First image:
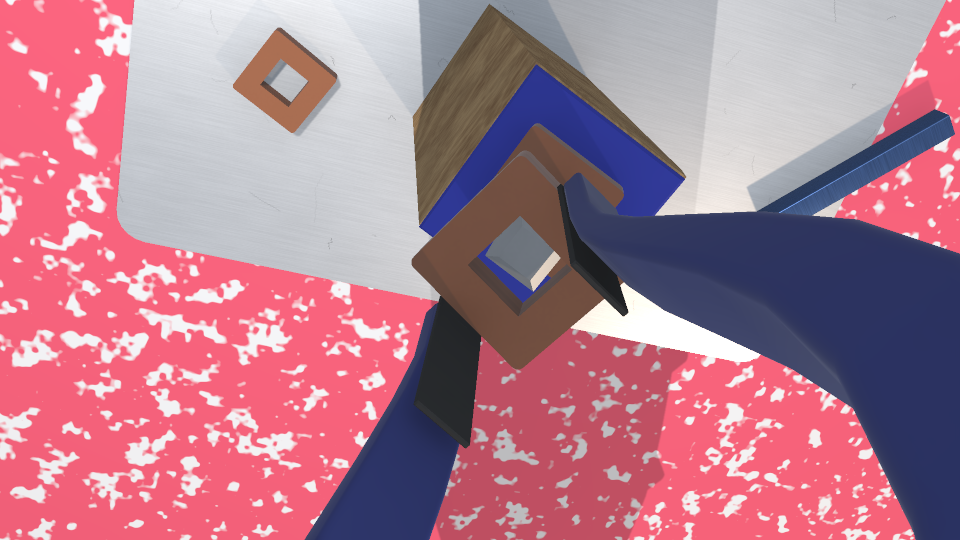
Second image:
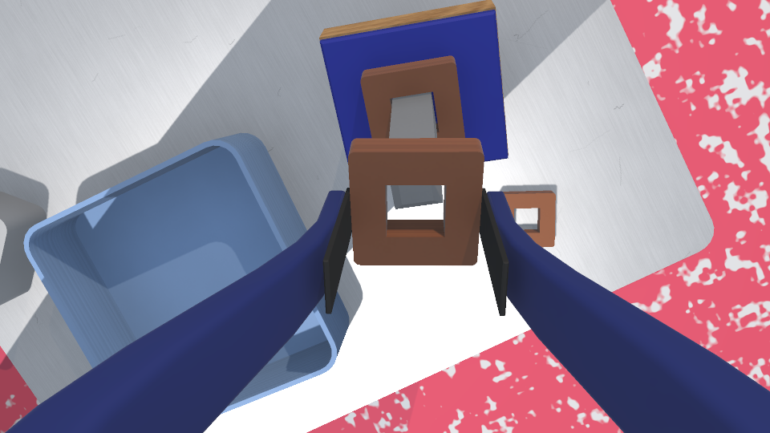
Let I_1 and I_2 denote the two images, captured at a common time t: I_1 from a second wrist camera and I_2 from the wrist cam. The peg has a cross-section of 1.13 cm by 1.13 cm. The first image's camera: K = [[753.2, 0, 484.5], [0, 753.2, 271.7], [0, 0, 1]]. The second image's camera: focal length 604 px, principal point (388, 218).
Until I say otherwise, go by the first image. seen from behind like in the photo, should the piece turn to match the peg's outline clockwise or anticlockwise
anticlockwise
